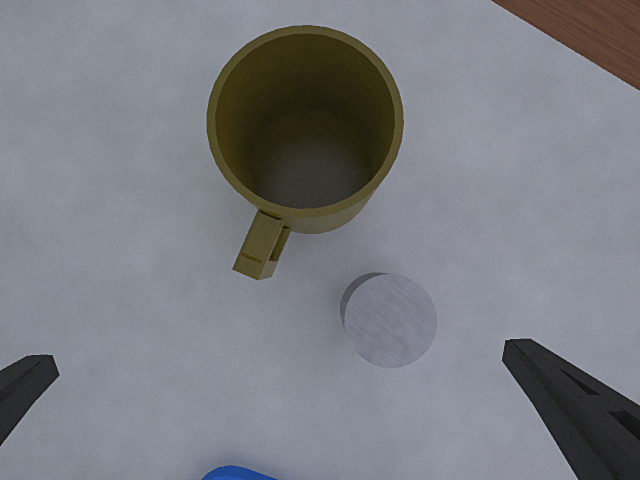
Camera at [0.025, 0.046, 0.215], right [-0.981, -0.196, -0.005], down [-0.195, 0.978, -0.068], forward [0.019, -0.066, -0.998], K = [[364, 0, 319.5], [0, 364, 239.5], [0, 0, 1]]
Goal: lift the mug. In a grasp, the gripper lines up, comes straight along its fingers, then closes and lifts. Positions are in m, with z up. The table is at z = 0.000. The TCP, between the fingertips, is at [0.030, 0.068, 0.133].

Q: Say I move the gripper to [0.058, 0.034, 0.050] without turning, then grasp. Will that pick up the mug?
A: Yes.

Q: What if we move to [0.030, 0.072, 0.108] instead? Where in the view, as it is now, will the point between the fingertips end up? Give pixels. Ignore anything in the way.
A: [286, 349]

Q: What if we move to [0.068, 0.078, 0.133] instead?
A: [97, 371]

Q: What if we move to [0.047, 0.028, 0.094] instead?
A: [267, 198]

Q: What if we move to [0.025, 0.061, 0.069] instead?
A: [312, 302]

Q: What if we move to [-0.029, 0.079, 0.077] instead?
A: [447, 380]

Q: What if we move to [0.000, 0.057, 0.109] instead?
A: [399, 320]

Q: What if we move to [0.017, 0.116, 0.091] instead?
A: [303, 478]

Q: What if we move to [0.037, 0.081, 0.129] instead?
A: [240, 402]
